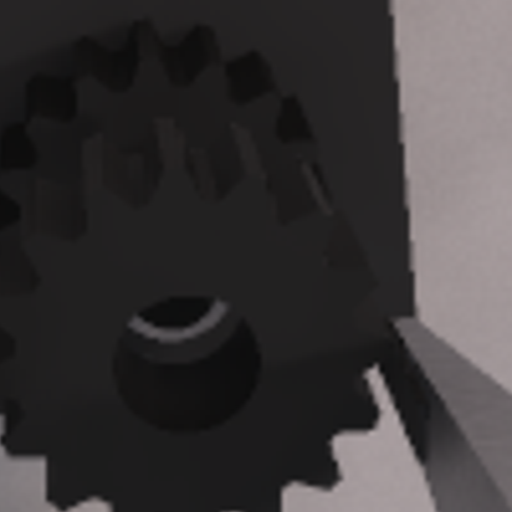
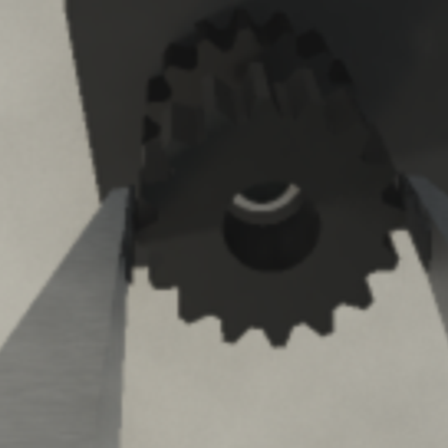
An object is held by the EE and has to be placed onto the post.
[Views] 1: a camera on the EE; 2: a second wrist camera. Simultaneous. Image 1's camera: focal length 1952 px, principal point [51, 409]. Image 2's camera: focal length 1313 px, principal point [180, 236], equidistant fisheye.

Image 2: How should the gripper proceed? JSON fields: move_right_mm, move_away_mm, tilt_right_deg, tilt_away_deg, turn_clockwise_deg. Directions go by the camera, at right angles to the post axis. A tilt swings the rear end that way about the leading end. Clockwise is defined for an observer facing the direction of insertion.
{"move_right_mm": 0.0, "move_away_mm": 0.0, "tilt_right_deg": 0, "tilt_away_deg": -2, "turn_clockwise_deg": 0}

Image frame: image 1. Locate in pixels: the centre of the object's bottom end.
[175, 301]

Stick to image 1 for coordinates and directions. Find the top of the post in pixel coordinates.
[173, 288]

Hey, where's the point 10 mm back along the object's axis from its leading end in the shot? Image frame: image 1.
[181, 334]

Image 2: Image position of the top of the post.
[262, 175]

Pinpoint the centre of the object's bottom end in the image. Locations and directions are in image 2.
[264, 183]

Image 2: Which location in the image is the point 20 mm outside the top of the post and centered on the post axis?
[271, 218]

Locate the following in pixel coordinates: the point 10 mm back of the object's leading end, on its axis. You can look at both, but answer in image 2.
[268, 206]

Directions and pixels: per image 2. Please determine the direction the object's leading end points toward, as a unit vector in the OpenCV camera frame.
[0.00, -0.39, 0.92]

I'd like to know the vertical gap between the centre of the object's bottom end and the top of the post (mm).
4

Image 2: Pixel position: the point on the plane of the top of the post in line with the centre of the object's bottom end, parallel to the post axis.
[262, 175]

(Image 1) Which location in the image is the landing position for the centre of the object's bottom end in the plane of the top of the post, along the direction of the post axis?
[172, 288]
